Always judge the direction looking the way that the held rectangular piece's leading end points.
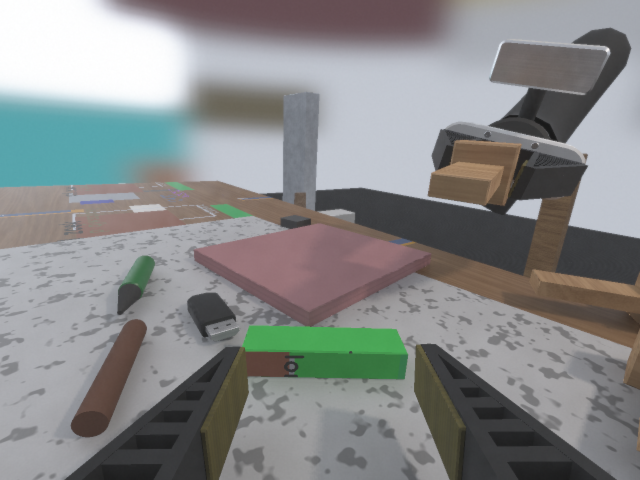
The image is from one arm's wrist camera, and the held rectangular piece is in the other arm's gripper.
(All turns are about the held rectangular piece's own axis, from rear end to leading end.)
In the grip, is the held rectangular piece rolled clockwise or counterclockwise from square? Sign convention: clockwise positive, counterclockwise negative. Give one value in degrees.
10

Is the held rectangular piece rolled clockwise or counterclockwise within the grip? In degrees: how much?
10° clockwise

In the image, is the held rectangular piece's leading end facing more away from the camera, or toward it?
toward
